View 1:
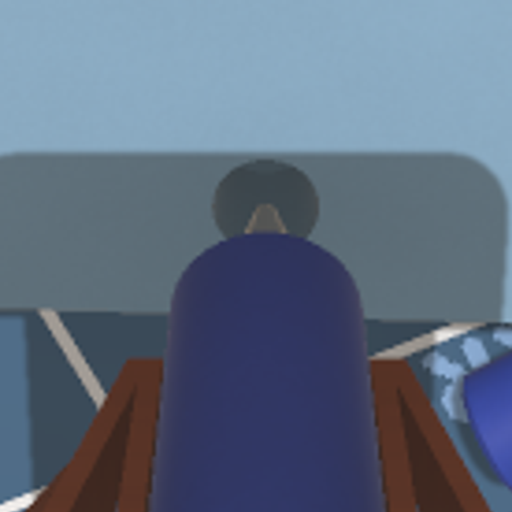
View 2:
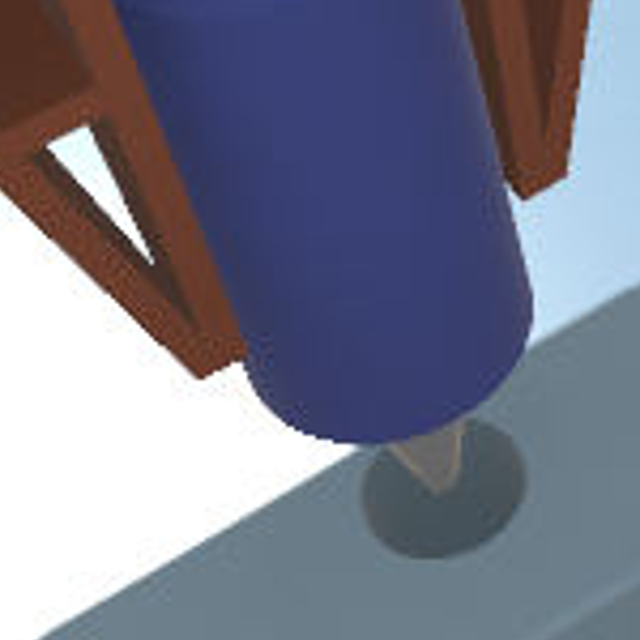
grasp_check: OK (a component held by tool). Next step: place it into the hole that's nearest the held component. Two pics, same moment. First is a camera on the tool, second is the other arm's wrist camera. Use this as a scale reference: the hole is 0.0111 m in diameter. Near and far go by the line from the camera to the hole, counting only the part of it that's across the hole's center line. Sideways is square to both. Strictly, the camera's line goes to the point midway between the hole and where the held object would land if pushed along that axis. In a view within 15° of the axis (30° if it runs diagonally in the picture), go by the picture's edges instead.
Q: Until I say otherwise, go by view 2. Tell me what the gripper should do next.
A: It's lined up and straight, so push it straight in.
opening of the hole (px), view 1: (265, 207)
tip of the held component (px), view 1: (265, 211)
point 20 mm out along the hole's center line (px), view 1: (266, 328)
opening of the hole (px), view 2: (443, 486)
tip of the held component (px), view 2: (441, 479)
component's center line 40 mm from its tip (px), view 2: (300, 63)
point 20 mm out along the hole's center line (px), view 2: (382, 304)
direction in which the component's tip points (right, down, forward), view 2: [0.04, 0.67, 0.74]
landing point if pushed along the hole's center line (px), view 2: (443, 486)
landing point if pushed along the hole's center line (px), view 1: (265, 207)
